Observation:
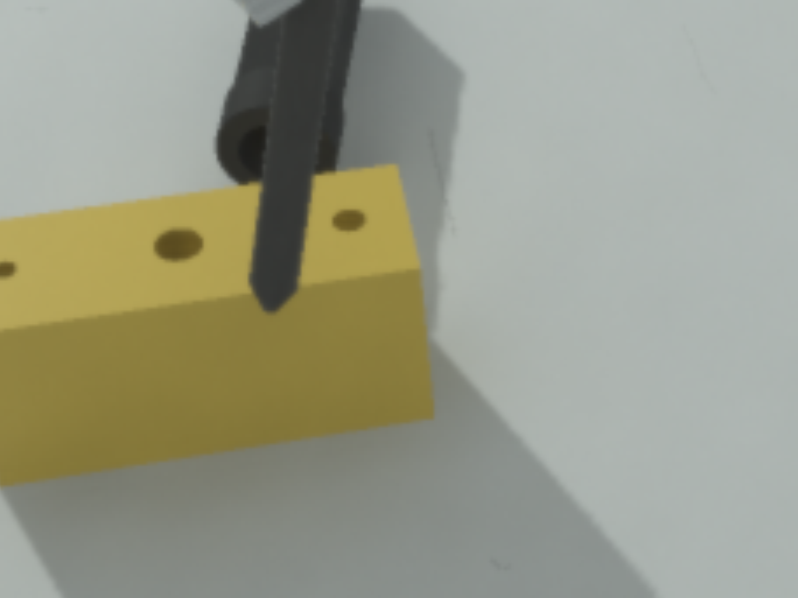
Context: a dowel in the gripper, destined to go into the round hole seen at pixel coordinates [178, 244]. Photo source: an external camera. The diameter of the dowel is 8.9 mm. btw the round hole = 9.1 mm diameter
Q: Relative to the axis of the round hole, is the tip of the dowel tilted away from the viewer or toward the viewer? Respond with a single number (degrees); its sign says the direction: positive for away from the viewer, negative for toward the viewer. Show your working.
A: If it were straight, the dowel would be seen about 47° from end-on
It's seen about 58° from end-on
Its upper end leans 58 - 47 = 11° away from the viewer, so its tip points toward the viewer
So: -11
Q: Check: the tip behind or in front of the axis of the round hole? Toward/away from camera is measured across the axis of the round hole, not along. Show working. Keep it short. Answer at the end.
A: Tip at [270, 309], round hole at [178, 244]
Gap along the axis ≈ 2.9 mm
Pushed straight in, it lands at [271, 320]
Its miss has a component of 89.0 px toward the viewer
Scale that way ≈ 3.73 px/mm
Offset = 89.0 / 3.73 = 23.9 mm
So: In front
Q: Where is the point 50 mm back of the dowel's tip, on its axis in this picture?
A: [303, 61]
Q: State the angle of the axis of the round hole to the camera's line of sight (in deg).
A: 48 degrees
